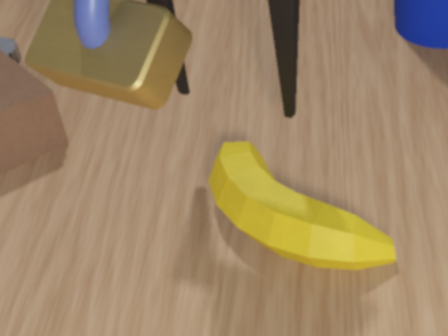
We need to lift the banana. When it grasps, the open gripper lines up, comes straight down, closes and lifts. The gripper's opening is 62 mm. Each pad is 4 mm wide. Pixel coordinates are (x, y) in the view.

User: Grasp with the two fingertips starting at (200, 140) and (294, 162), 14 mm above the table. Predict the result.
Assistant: It slips out of the fingers as they lift.
